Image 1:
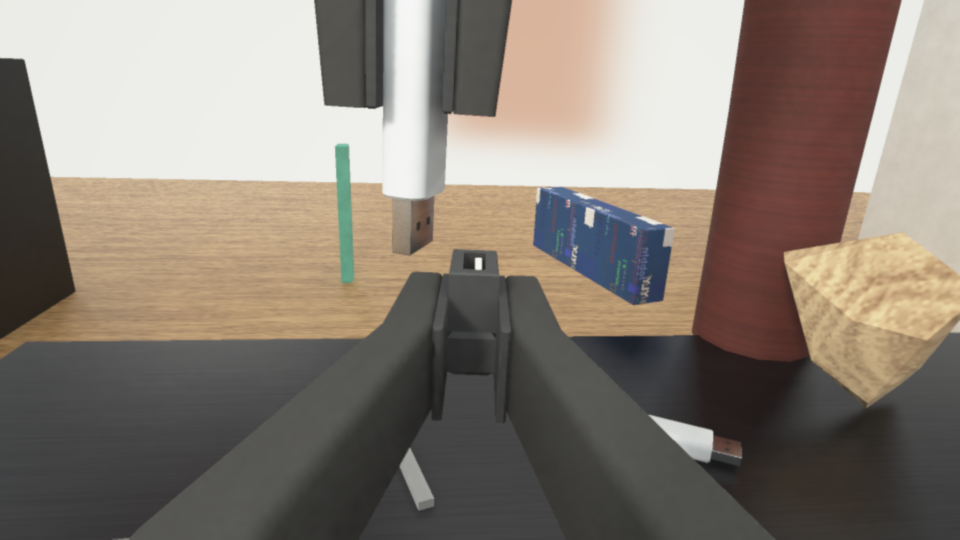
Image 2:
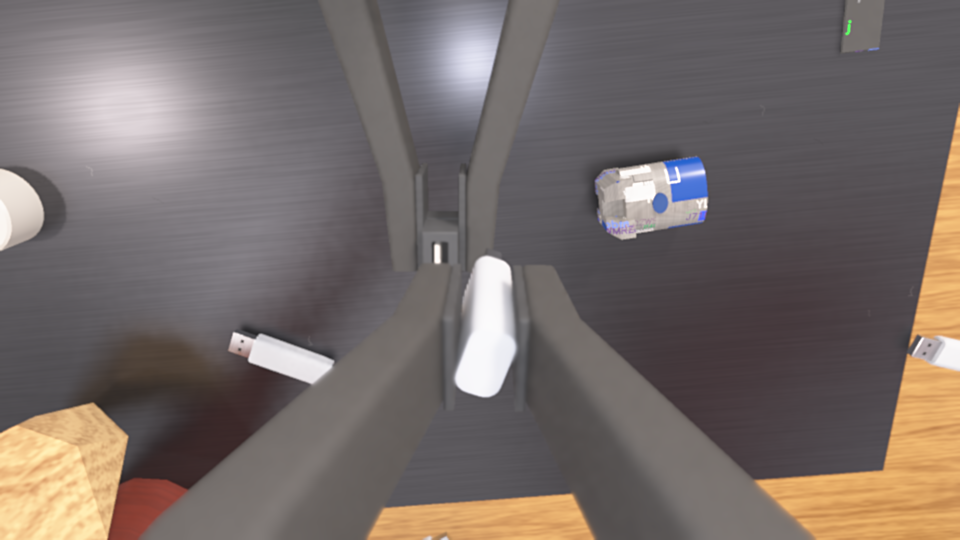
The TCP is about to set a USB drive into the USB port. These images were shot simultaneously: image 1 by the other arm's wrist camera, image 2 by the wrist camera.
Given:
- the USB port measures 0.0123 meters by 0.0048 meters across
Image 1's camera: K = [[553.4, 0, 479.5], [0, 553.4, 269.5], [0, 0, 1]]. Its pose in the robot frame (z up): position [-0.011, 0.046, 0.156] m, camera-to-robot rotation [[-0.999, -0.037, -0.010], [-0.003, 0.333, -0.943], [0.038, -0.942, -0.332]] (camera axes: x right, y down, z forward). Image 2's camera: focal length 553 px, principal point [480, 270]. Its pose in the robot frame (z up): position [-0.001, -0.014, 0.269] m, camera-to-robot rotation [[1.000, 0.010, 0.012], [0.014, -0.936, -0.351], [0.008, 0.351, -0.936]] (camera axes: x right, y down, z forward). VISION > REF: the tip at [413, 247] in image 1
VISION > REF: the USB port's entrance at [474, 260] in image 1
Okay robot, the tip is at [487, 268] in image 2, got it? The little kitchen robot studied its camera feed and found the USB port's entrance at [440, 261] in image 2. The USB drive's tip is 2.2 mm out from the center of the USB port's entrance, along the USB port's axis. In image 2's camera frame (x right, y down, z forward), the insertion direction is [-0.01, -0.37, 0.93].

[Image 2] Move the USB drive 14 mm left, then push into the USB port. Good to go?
No. Roll the USB drive 18° counterclockwise, as seen from its rear end. Then make that move, and slide it straight in.
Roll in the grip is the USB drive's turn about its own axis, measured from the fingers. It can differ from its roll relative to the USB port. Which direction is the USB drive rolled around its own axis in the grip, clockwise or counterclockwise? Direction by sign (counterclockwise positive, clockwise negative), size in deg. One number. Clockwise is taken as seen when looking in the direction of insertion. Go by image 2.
-18
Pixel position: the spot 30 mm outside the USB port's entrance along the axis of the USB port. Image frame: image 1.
[479, 118]
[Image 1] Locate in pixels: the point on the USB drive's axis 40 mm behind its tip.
[418, 51]
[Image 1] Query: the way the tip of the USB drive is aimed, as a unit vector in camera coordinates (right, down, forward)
[-0.06, 0.94, 0.33]
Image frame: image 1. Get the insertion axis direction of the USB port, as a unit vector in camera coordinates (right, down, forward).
[-0.04, 0.95, 0.31]
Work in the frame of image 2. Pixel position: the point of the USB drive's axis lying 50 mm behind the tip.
[485, 353]
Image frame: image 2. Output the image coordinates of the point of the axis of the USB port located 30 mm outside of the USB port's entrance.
[432, 306]
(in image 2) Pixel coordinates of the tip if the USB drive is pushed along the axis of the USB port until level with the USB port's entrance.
[487, 265]
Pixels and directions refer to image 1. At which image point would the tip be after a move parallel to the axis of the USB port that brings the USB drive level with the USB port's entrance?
[413, 256]
